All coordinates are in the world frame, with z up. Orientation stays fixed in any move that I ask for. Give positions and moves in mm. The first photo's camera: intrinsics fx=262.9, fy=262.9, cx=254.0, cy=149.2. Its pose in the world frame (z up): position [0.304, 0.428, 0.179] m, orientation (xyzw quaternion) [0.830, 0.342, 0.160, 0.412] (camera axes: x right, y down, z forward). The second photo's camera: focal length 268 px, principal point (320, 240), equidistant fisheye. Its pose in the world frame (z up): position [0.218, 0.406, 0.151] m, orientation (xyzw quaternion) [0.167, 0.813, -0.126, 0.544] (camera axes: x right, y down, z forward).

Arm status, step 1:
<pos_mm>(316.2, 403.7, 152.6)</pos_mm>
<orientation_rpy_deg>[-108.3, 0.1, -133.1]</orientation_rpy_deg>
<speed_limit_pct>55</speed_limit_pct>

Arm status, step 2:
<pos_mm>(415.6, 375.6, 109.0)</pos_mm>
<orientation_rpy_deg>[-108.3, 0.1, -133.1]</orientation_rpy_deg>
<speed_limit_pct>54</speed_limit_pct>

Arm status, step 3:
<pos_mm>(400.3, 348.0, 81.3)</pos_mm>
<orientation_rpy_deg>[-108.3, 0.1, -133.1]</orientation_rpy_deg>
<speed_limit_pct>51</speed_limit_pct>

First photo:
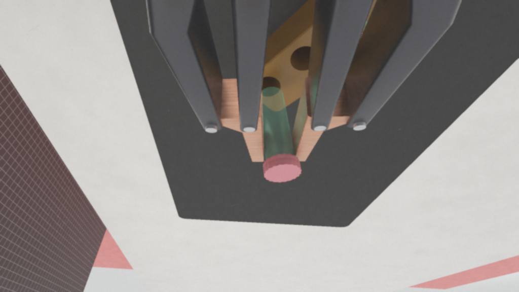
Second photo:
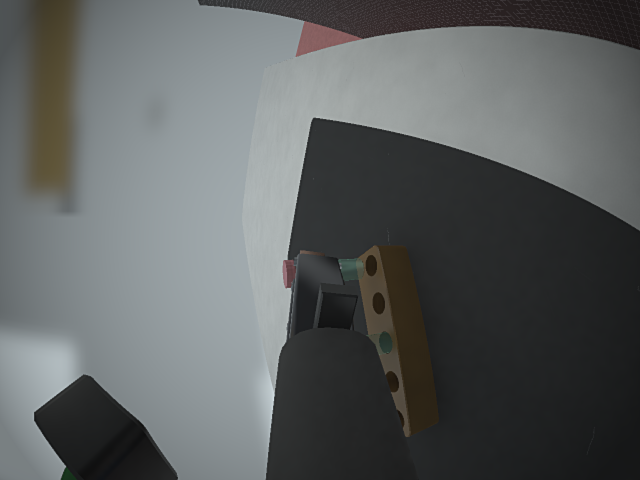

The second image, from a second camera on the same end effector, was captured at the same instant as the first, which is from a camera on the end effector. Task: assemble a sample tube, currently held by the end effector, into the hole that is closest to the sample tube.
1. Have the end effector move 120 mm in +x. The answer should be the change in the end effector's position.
(120.0, 0.0, 0.0)
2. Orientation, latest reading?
[-108.3, 0.1, -133.1]
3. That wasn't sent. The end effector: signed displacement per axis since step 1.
(84.1, -55.7, -71.3)
